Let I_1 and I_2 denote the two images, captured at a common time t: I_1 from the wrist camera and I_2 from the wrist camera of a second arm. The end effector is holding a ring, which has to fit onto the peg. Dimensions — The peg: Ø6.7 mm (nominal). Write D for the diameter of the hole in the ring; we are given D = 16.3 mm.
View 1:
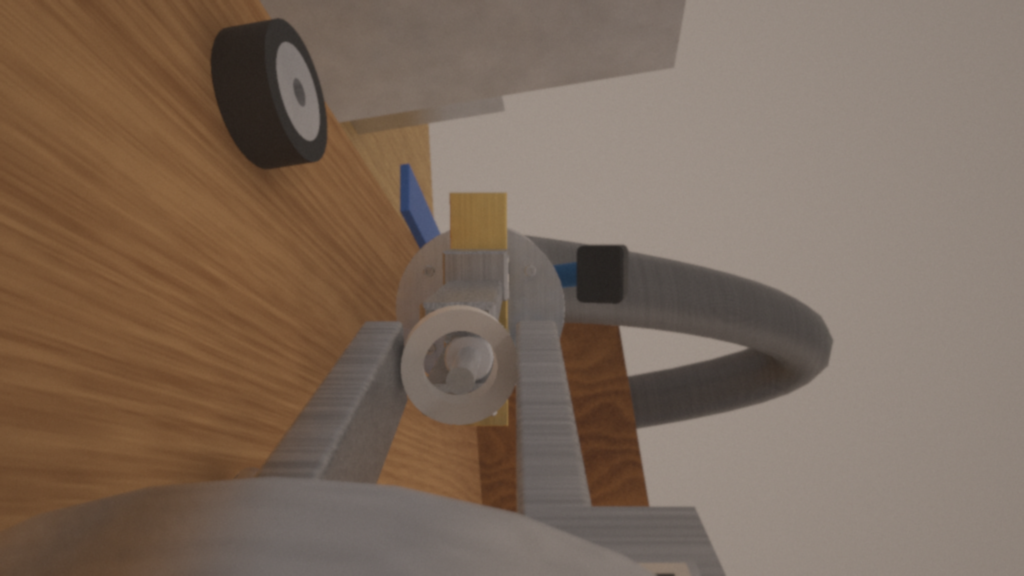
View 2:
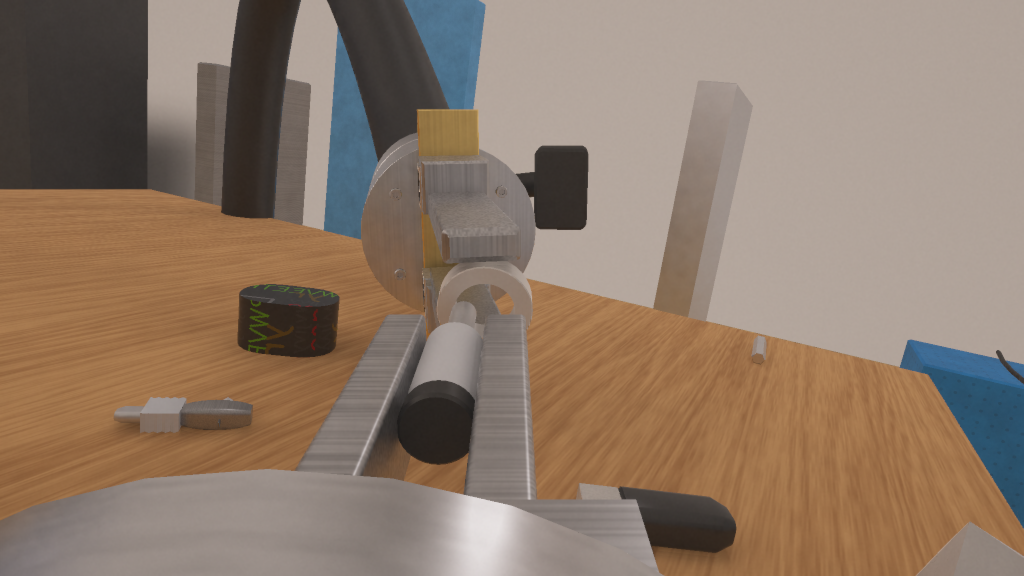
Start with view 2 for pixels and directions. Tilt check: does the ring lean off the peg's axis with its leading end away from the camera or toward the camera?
Away
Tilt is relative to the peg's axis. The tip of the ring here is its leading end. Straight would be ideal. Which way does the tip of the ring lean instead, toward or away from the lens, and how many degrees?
Away from the lens, 9°
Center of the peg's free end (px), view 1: (460, 381)
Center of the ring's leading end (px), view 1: (458, 360)
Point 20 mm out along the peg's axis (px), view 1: (451, 406)
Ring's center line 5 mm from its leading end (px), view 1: (459, 365)
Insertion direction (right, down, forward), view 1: [0.01, -0.10, 1.00]
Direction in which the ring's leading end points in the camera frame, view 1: [-0.15, -0.10, 0.98]
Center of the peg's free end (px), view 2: (463, 313)
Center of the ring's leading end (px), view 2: (484, 311)
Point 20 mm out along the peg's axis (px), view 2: (468, 291)
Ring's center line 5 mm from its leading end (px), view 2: (485, 302)
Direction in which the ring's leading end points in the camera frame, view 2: [0.00, 0.44, -0.90]
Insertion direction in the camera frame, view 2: [0.00, 0.29, -0.96]
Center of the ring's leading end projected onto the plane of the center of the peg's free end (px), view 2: (484, 313)
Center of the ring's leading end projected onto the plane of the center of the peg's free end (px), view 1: (459, 358)
